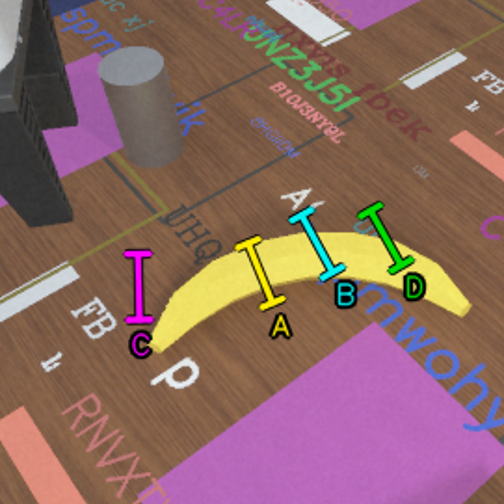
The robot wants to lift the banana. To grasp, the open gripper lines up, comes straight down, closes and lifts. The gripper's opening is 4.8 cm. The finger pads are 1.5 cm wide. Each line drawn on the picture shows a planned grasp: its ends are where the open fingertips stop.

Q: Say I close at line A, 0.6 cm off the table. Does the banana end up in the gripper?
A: Yes.
